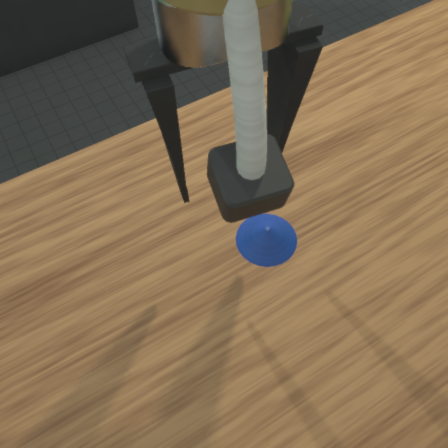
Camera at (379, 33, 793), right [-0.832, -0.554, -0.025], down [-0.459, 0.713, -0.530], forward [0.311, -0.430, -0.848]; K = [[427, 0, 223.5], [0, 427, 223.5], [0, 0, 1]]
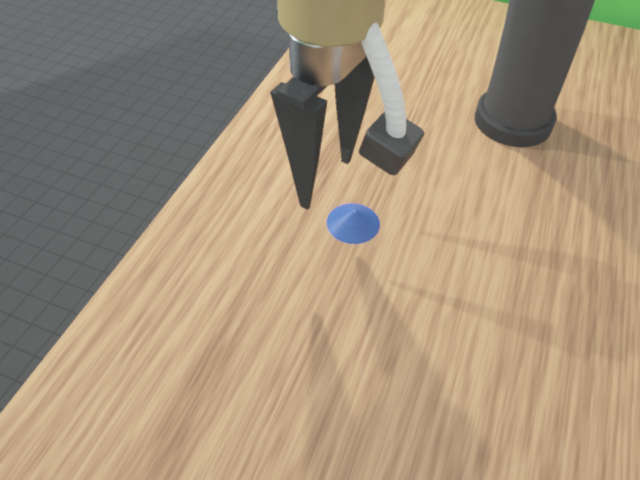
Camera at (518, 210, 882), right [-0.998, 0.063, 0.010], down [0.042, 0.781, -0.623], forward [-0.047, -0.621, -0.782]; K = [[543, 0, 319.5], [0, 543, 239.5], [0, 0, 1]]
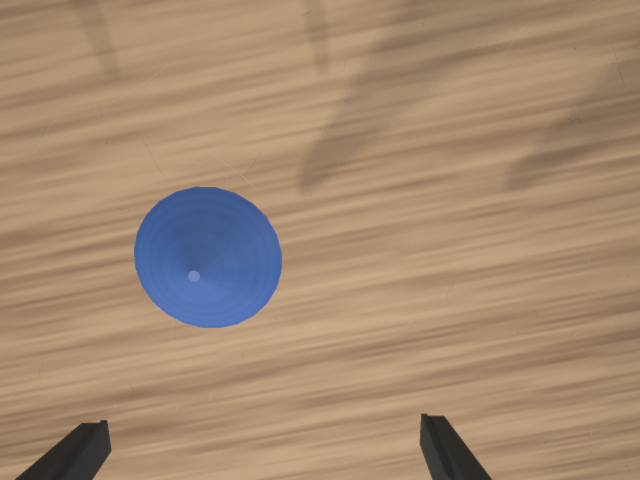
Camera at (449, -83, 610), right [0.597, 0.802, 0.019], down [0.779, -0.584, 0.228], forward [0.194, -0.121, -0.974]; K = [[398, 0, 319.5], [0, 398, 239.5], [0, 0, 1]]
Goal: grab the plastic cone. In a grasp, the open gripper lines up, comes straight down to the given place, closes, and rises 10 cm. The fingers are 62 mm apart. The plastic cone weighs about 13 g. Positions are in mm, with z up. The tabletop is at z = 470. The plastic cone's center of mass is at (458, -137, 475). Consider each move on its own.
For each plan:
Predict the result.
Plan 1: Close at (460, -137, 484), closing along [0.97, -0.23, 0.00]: It slips out of the fingers as they lift.
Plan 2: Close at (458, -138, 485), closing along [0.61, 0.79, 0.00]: It slips out of the fingers as they lift.
